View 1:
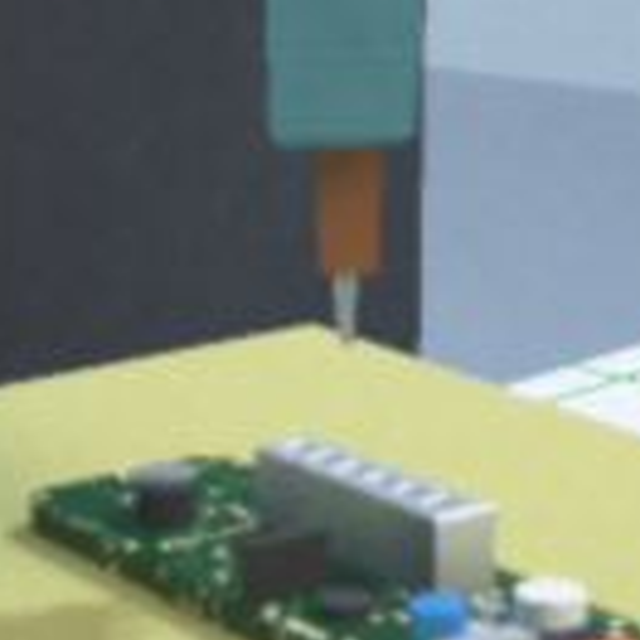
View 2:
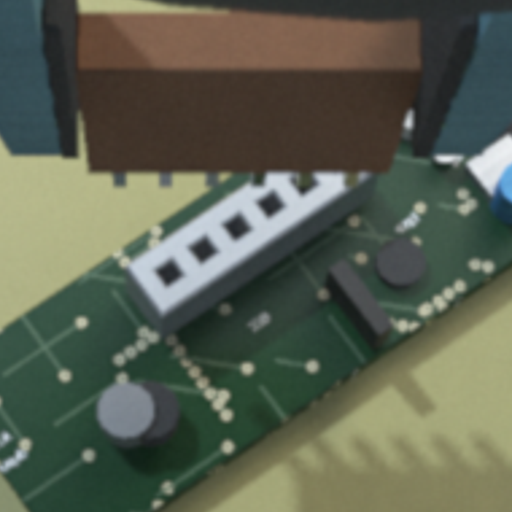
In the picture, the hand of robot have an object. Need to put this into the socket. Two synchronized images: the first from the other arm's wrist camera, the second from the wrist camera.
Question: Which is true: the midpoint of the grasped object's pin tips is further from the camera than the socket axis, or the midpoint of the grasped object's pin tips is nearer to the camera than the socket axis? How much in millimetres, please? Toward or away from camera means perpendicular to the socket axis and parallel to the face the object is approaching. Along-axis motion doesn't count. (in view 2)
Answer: 3.2 mm nearer

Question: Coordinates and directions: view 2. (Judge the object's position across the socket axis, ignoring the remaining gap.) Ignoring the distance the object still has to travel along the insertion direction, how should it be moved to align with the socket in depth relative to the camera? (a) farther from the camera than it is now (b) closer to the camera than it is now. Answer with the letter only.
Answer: a

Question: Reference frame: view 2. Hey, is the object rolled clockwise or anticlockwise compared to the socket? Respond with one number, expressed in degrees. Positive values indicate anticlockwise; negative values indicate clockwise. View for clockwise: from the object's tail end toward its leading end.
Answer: -35

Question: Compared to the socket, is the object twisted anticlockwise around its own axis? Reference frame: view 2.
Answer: no

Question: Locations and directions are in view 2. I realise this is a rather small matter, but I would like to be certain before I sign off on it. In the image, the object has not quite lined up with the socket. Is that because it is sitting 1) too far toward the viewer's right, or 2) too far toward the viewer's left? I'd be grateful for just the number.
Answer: 2

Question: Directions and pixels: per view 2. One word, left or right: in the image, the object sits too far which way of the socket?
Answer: left
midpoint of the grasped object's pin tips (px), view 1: (344, 314)
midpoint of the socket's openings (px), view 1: (370, 473)
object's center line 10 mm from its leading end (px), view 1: (344, 227)
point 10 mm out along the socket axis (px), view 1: (370, 388)
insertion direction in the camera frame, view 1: [0.08, 0.94, 0.32]
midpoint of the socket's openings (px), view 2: (254, 215)
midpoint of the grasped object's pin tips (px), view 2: (234, 180)
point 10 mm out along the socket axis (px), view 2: (258, 183)
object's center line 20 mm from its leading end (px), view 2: (243, 99)
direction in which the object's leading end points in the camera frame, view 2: [0.00, 0.21, 0.98]
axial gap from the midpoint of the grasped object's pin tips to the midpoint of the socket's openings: 17.7 mm
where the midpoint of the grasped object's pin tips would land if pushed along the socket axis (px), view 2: (229, 237)
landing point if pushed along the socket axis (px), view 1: (343, 465)

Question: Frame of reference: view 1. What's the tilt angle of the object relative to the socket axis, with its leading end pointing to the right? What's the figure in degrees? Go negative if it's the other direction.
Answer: 0
